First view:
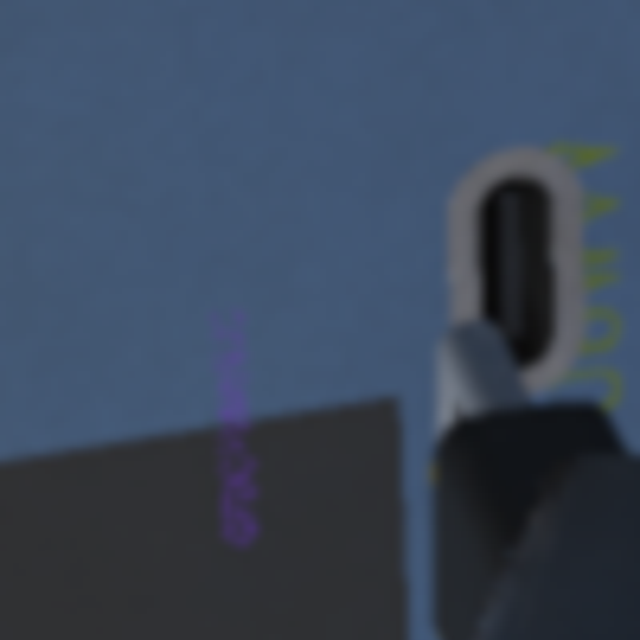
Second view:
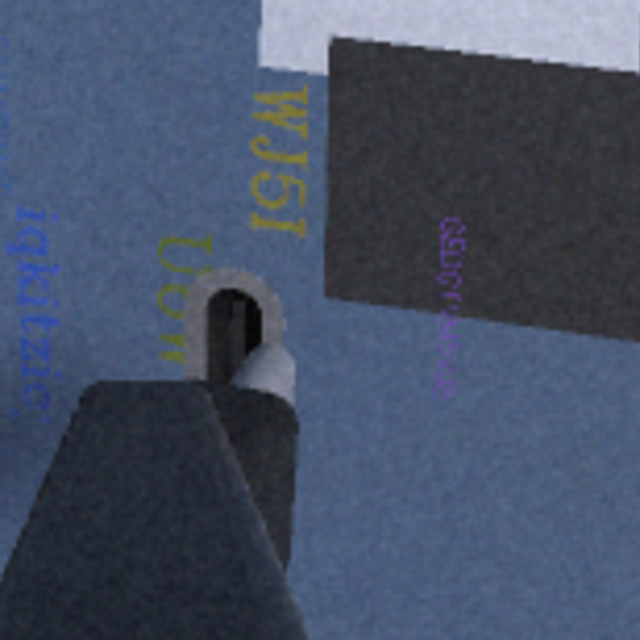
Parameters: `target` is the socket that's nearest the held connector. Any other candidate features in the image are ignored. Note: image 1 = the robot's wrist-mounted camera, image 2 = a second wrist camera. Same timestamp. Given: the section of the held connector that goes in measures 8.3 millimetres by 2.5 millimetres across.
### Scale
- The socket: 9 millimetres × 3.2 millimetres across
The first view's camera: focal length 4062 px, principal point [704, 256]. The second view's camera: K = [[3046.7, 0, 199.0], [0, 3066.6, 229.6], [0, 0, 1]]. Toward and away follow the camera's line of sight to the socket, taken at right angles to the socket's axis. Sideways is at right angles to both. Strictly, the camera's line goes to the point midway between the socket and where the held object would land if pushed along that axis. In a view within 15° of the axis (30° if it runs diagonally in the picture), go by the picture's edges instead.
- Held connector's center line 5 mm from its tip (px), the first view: [502, 482]
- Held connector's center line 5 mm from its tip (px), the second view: [242, 457]

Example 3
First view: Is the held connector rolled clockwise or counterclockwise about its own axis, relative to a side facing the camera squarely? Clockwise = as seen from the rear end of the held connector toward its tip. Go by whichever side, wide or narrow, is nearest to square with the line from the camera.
Clockwise
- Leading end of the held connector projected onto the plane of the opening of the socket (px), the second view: [305, 351]
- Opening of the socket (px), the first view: [516, 274]

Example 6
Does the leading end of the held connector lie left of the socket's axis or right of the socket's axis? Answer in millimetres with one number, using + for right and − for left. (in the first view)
-4.2

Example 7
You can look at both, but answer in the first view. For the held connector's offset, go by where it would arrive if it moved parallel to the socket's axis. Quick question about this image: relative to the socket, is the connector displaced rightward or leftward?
It's displaced leftward.
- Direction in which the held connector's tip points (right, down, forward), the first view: [-0.31, -0.53, 0.79]
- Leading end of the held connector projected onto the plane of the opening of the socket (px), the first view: [420, 317]
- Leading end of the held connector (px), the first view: [467, 407]
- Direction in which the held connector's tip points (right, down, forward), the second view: [0.29, -0.36, 0.88]
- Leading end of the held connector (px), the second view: [269, 415]

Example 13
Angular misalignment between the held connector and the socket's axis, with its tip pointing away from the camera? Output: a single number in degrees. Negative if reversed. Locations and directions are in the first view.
-3.5
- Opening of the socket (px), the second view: [233, 362]
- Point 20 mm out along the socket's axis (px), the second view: [117, 554]
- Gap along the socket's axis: 7.1 mm
